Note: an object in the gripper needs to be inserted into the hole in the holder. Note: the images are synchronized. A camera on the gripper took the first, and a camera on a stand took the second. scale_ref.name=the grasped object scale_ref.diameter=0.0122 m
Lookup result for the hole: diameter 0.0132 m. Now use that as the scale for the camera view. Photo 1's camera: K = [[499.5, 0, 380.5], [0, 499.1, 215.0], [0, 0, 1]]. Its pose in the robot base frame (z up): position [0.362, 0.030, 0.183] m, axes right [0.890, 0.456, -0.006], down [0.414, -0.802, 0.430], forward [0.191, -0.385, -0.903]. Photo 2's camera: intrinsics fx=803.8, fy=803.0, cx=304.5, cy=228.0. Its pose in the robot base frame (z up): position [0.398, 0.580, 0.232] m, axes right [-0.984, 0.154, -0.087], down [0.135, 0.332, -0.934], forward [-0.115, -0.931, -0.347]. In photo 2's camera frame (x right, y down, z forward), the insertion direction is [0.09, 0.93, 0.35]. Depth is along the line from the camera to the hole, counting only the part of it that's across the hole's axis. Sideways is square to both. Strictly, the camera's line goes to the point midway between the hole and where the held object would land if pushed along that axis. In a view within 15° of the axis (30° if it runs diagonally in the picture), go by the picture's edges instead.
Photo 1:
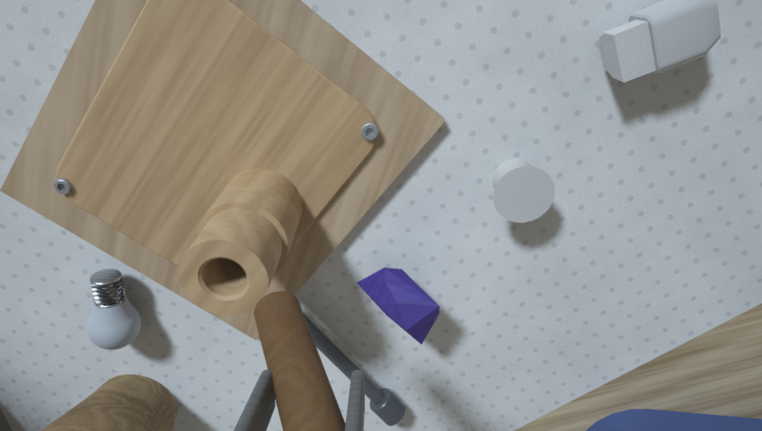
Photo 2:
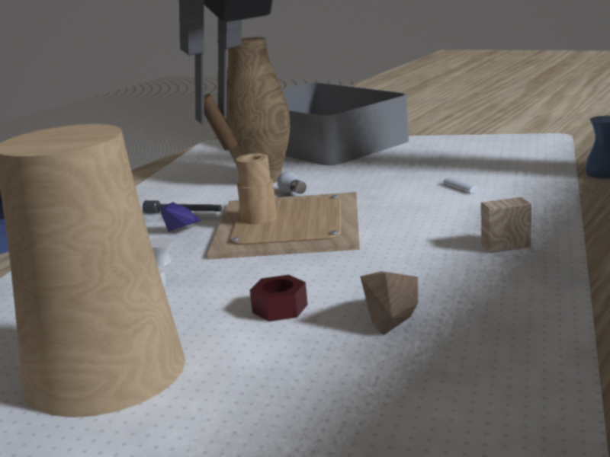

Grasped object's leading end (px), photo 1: x=277, y=309
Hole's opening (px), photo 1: x=223, y=279
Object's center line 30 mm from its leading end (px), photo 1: x=303, y=394
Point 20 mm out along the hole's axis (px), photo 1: x=200, y=322
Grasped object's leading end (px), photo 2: x=230, y=146
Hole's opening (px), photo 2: x=252, y=157
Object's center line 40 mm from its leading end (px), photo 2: x=207, y=104
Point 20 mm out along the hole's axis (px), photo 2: x=249, y=134
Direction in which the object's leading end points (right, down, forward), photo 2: [0.42, 0.78, 0.46]
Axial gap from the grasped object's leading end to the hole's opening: 14 mm
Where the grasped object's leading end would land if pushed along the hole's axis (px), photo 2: x=232, y=162
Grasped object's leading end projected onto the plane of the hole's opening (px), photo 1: x=286, y=281

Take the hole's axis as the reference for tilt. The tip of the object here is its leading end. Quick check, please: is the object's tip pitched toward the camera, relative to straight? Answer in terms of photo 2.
No

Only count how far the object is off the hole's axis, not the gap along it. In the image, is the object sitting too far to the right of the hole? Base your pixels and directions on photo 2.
No

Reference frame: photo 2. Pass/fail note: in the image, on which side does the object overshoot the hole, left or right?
Left

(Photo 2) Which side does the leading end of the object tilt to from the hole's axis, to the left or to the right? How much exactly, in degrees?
Right, 21°

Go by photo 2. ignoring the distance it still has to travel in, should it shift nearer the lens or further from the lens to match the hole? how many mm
further from the lens, 8 mm
